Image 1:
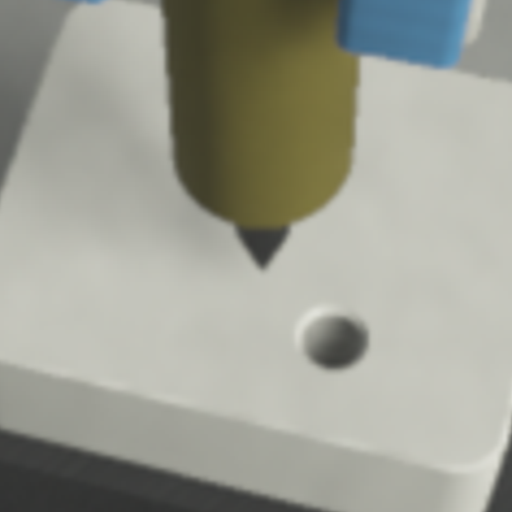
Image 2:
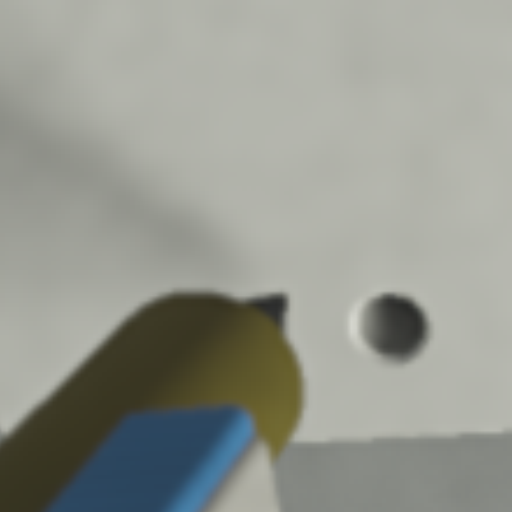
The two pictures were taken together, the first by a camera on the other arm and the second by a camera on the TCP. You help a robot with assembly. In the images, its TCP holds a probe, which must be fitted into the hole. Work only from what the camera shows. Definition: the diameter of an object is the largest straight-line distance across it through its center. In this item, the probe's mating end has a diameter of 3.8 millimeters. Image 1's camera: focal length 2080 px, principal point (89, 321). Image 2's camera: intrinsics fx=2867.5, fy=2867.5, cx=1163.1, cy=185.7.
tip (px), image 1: (262, 268)
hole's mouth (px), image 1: (332, 338)
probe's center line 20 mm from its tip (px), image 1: (262, 114)
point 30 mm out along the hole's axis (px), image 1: (363, 105)
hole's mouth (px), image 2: (389, 327)
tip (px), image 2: (283, 296)
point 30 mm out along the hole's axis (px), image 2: (266, 510)
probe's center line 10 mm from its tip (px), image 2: (235, 350)
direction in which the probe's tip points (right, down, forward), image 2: [0.00, -0.29, 0.96]
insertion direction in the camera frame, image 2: [-0.03, -0.29, 0.96]
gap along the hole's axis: 2 mm
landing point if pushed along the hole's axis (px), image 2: (290, 286)
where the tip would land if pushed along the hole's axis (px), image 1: (261, 281)
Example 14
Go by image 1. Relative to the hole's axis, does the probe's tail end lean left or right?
left
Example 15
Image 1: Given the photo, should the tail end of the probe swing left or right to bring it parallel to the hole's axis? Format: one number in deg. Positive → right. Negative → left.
2
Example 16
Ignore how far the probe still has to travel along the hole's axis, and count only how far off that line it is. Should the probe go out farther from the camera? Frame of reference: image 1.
No
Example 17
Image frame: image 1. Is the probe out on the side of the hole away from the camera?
Yes
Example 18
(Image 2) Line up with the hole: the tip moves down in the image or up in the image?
down
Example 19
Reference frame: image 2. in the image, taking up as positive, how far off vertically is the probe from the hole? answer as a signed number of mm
+3 mm
